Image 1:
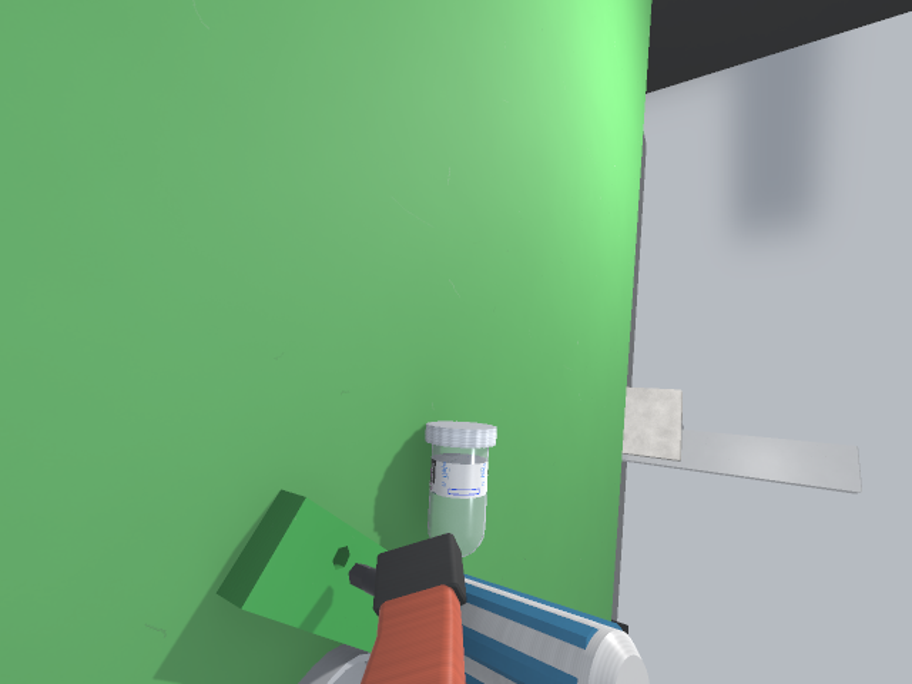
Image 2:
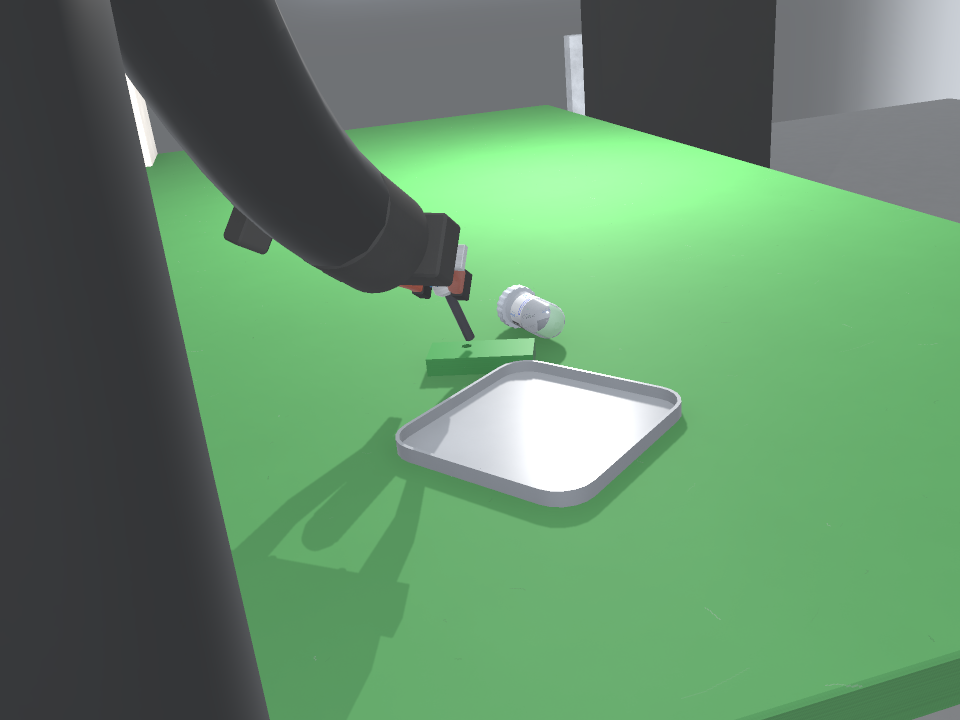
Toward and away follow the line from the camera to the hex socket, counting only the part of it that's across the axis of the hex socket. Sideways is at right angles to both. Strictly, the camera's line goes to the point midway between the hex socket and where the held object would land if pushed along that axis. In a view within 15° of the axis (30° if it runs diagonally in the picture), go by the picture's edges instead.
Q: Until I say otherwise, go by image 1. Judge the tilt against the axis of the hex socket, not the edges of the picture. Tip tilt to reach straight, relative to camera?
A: 18° toward the camera.

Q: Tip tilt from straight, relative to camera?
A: 18° away from the camera.

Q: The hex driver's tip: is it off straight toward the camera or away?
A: Away, by 18°.

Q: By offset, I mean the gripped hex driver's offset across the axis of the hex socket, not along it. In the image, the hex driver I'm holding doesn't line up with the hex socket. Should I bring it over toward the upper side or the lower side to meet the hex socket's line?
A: upper

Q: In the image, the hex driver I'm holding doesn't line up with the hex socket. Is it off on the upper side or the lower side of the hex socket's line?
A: lower

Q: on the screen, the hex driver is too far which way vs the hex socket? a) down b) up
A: a

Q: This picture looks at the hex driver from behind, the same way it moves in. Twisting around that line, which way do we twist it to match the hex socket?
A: Counterclockwise.

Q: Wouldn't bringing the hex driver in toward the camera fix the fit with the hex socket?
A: Yes
